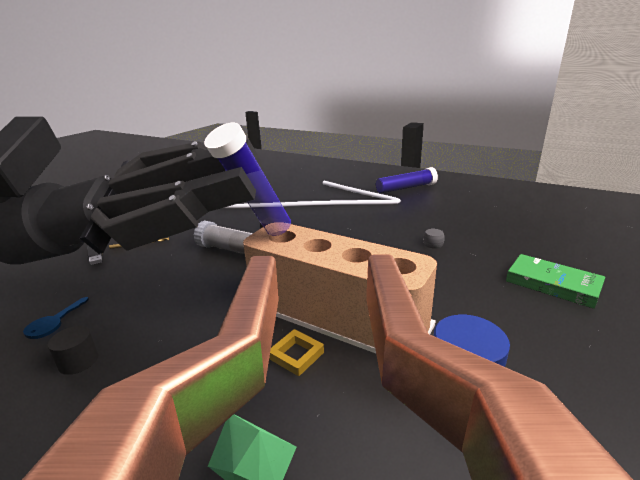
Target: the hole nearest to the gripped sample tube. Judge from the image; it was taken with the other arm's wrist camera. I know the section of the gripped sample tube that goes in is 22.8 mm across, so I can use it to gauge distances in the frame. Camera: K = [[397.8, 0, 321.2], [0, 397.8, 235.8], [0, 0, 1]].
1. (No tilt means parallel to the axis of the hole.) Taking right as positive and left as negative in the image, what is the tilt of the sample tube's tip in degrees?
20°

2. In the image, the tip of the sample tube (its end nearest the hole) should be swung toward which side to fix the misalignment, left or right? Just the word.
left

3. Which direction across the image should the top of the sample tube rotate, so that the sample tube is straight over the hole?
Right

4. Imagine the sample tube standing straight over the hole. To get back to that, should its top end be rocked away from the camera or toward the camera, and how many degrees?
Away from the camera, 19 degrees.

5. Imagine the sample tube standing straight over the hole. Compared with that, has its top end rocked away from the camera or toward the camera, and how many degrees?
Toward the camera, 19 degrees.

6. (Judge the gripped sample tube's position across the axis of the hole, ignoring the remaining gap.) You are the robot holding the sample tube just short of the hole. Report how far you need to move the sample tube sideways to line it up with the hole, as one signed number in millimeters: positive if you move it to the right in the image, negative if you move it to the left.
+2.0 mm

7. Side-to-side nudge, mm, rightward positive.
2.0 mm
